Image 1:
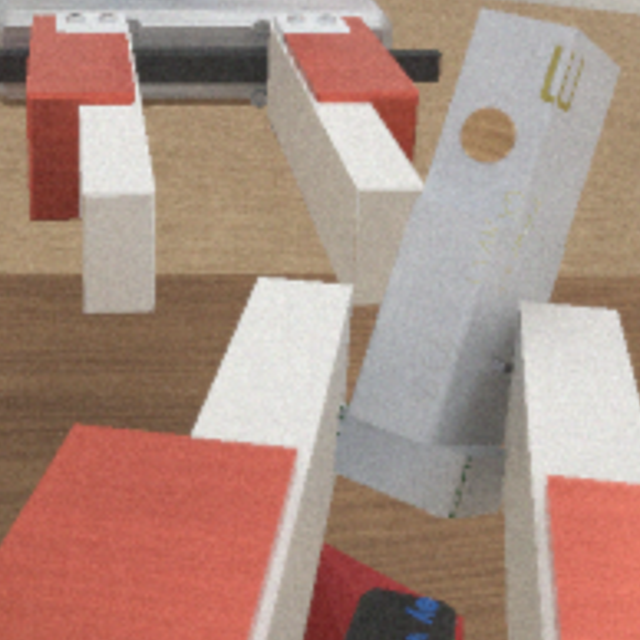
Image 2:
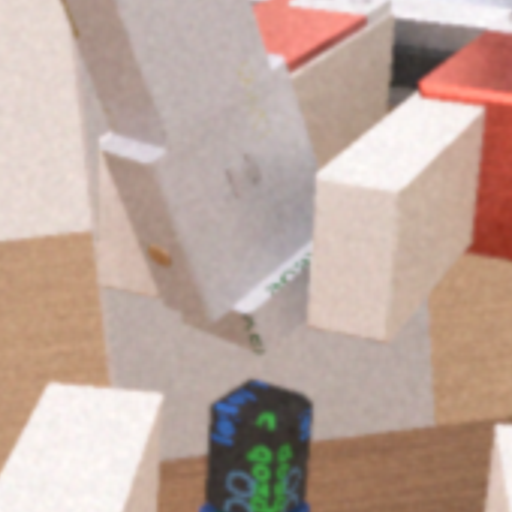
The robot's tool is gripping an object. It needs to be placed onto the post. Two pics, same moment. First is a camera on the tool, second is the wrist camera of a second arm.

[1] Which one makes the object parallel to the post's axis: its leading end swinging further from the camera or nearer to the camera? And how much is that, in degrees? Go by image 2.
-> Nearer, 16°
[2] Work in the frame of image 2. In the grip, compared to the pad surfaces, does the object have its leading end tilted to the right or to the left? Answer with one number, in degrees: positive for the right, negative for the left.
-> 13
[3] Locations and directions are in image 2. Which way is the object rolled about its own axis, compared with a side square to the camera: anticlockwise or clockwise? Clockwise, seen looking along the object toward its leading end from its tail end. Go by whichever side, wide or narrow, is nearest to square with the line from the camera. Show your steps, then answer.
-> Across its leading end, its midline runs from x=220, y=339 to x=305, y=267
Square to the camera, that would run from x=204, y=323 to x=323, y=281
So it's rolled about 34° anticlockwise
Final answer: Anticlockwise
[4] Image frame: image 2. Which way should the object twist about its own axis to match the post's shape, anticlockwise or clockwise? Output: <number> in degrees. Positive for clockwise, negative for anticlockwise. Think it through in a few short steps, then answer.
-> Across its leading end, its midline runs from x=220, y=339 to x=305, y=267
Matched to the post, that would run from x=235, y=343 to x=291, y=264
So it's rolled about 17° clockwise
Final answer: -17
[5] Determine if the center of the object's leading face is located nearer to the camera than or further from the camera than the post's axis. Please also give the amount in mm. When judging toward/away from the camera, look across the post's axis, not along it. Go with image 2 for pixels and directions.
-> Nearer, 3.6 mm
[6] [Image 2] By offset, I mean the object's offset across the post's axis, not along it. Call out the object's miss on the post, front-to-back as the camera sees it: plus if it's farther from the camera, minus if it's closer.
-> -3.6 mm
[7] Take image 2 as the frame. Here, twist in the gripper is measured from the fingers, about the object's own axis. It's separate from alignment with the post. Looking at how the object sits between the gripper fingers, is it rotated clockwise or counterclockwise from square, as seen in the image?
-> Clockwise
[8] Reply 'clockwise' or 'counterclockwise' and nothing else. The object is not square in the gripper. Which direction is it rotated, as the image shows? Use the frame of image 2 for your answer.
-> clockwise
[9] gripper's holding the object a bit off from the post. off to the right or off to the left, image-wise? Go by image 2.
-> to the left
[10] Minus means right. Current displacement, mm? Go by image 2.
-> 0.8 mm
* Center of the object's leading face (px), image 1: x=409, y=489
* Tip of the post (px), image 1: x=402, y=616
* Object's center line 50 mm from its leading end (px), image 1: x=523, y=132
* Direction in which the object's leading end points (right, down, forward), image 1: [-0.30, 0.95, 0.00]
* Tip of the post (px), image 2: x=262, y=396
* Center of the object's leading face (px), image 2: x=263, y=302
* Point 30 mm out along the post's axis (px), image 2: x=274, y=220
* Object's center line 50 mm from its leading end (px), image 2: x=164, y=25
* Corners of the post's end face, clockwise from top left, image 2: x=218, y=398, x=250, y=377, x=306, y=394, x=275, y=415
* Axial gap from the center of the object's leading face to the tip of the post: 17.7 mm
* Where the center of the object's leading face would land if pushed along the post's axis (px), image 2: x=256, y=405
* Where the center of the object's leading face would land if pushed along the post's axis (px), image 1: x=400, y=599
